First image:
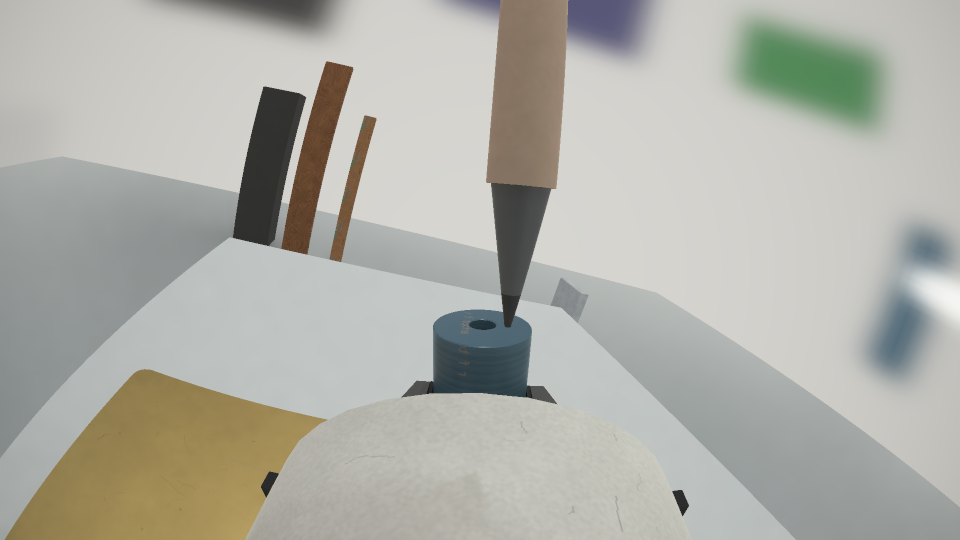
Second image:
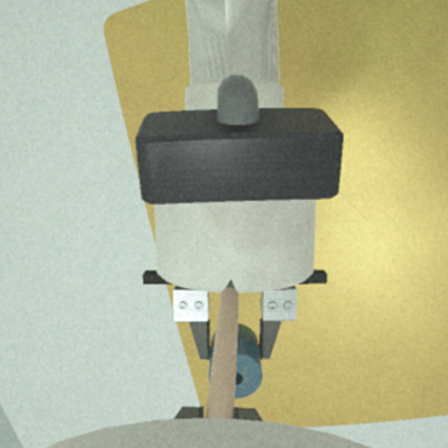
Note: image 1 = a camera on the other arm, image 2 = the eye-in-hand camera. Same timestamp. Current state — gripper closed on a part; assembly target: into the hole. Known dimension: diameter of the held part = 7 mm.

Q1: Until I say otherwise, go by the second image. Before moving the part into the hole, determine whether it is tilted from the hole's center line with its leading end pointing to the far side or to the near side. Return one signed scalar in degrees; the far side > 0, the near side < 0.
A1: -2.2
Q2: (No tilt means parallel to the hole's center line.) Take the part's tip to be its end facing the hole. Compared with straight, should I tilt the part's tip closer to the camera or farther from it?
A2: Farther from the camera.
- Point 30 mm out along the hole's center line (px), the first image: [487, 216]
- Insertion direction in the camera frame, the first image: [-0.04, 0.97, 0.24]
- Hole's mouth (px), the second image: [235, 379]
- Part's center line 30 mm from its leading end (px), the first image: [532, 40]
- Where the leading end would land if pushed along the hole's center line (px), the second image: [230, 259]
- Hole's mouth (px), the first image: [482, 324]
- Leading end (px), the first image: [507, 326]
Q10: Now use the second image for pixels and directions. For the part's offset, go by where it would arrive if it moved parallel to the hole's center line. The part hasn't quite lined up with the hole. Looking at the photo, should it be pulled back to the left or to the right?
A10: It should be pulled back to the right.
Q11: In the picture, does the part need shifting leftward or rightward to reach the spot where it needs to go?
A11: It needs shifting rightward.
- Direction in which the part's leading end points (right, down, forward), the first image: [-0.08, 0.98, 0.21]
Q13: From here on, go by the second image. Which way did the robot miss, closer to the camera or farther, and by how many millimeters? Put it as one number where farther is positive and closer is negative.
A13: -64.1 mm
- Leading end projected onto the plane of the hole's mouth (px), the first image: [494, 496]
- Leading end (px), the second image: [230, 280]
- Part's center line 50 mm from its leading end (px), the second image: [225, 344]
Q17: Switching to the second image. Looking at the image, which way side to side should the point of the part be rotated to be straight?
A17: Left
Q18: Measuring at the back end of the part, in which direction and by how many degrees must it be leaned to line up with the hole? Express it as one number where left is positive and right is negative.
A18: -2.4°
